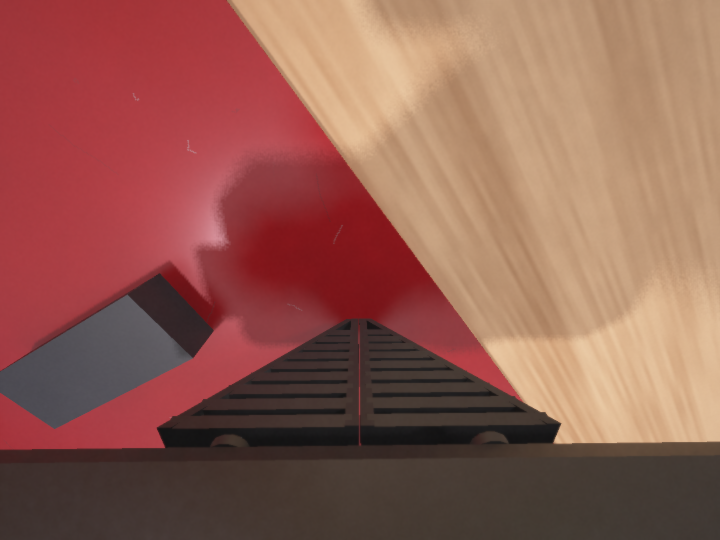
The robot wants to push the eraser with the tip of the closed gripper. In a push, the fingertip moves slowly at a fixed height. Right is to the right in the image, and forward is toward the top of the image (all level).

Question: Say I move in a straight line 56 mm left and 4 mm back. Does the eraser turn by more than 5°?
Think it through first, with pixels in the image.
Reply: The push goes from (359, 338) to (179, 348).
In the image, it goes mostly left.
The center of mass is at (104, 354).
The push's line passes through the center of mass.
Pushing left, through the center of mass, slides it with almost no turn.
Answer: No.
